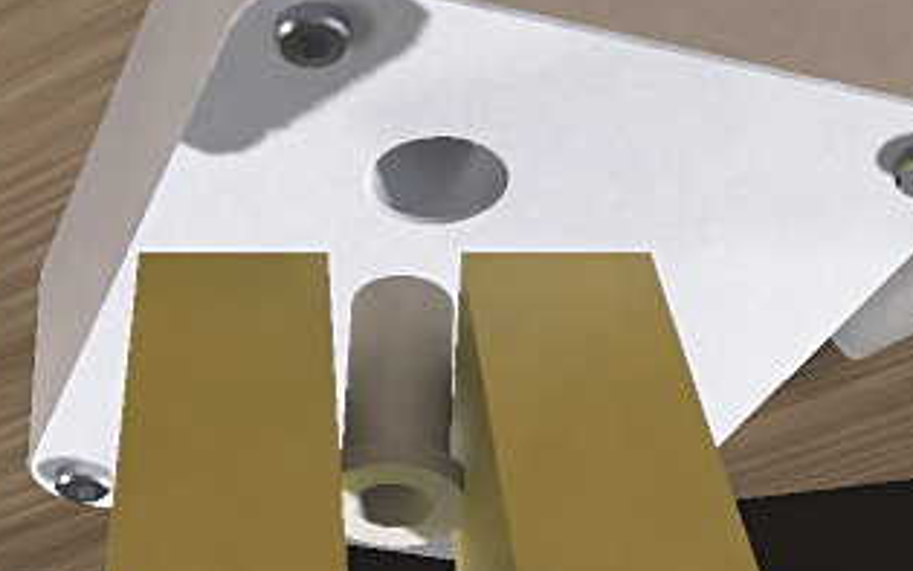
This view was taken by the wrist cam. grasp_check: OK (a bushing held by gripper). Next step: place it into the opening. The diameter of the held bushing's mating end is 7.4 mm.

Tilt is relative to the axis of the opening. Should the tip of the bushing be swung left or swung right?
It should be swung left.
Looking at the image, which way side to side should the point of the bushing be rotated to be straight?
Left
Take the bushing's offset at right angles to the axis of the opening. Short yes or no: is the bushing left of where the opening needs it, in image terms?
Yes
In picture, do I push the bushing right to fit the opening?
Yes
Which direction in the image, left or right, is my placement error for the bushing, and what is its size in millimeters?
Left, 2.9 mm
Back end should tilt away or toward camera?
away
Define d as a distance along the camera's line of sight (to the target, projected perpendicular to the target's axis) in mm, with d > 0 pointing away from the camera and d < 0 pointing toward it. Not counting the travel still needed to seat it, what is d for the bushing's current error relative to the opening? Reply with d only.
1.0
